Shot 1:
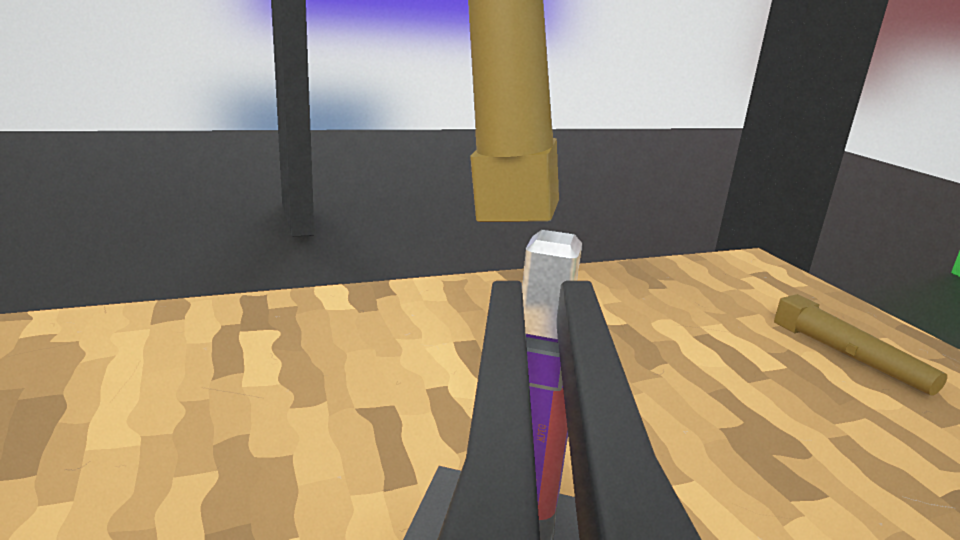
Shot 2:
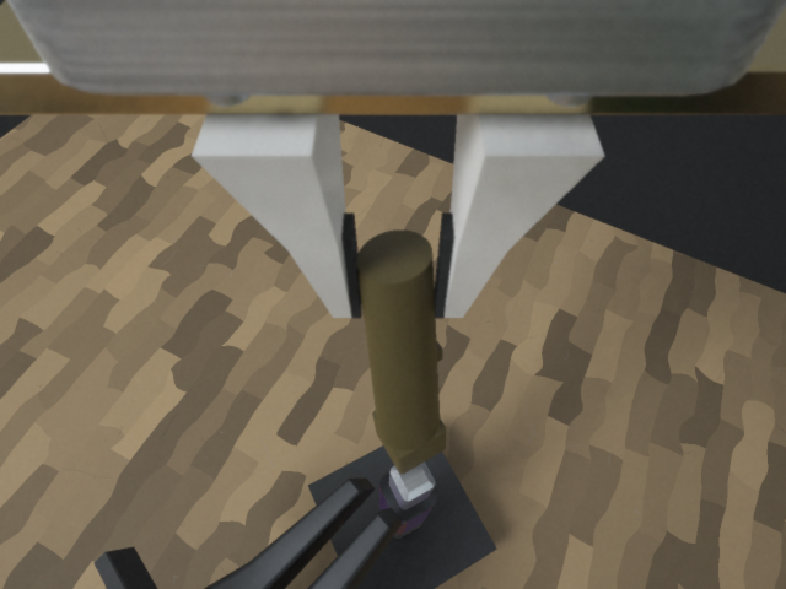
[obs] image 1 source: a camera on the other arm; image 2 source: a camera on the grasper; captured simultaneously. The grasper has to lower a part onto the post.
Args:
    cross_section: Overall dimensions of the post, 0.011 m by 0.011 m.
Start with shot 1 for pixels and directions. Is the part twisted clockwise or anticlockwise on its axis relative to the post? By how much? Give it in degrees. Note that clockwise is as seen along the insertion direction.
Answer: Anticlockwise, 2°
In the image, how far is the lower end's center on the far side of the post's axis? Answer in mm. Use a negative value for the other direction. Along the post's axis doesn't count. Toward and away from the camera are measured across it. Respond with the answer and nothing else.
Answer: 5
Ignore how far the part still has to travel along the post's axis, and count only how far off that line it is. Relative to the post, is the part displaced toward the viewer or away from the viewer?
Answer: Away from the viewer
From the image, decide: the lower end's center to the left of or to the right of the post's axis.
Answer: Left
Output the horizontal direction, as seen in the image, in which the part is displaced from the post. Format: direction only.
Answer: left
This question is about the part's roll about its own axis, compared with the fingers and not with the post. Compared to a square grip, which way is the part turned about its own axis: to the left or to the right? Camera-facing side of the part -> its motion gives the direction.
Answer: Right
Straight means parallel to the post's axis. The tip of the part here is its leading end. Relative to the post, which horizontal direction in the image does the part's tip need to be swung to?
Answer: Left
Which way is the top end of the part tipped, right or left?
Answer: It's tipped left.
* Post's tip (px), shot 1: [555, 237]
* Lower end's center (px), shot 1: [518, 210]
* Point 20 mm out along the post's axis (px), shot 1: [566, 144]
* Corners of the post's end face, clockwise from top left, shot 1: [541, 229], [575, 234], [570, 245], [535, 240]
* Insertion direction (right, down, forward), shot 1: [-0.07, 0.92, 0.39]
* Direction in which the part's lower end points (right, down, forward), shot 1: [0.08, 0.92, 0.38]
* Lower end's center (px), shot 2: [410, 439]
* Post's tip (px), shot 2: [413, 475]
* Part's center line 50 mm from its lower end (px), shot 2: [403, 357]
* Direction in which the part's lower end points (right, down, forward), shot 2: [0.05, 0.62, 0.79]
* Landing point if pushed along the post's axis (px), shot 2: [409, 442]
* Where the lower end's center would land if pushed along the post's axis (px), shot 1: [517, 225]
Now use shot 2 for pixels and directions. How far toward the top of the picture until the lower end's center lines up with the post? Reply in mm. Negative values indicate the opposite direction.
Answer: -10
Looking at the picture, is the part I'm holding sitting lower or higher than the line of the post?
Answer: higher
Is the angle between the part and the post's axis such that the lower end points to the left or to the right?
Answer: Right
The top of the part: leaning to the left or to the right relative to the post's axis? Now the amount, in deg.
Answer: Left, 5°
